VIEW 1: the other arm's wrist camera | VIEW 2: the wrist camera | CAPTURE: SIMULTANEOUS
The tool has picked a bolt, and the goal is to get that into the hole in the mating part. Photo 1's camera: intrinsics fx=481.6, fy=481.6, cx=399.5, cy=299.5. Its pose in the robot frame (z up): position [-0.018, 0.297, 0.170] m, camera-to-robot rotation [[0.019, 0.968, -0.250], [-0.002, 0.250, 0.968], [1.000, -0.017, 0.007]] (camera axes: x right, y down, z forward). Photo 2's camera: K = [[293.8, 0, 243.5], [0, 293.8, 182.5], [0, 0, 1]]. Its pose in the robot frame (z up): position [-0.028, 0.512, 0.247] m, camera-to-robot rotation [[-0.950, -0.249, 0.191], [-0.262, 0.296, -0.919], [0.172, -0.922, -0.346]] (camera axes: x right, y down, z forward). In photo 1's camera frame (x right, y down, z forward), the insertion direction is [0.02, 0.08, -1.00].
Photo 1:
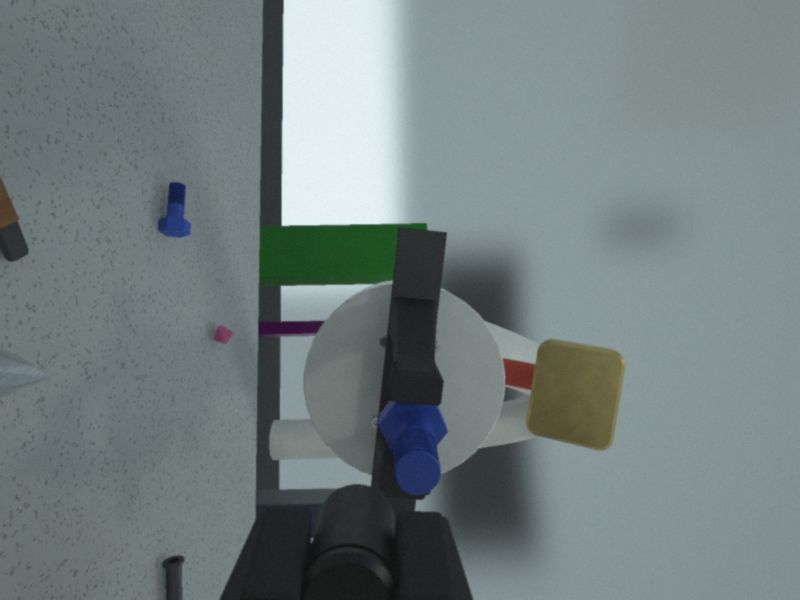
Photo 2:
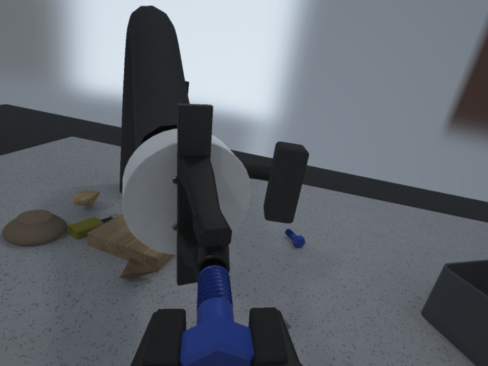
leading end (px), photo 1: (418, 473)
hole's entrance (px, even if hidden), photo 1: (357, 519)
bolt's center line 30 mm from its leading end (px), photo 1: (413, 426)
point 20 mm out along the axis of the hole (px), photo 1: (362, 475)
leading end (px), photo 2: (213, 277)
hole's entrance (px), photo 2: (213, 269)
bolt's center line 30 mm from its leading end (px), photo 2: (216, 349)
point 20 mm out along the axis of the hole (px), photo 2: (211, 302)
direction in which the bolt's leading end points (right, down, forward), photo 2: [-0.12, -0.37, 0.92]
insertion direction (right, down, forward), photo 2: [-0.07, -0.38, 0.92]
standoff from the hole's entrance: 22 mm
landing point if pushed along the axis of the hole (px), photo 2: (215, 243)
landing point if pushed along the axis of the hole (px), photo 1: (424, 521)
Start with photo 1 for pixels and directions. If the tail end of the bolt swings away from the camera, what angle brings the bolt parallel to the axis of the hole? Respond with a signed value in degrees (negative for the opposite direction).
3
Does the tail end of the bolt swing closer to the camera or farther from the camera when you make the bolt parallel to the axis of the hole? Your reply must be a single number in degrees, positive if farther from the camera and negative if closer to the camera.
3
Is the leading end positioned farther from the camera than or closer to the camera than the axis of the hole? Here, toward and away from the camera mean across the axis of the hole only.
farther
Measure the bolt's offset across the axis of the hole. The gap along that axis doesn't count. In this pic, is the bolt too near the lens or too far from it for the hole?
Too far
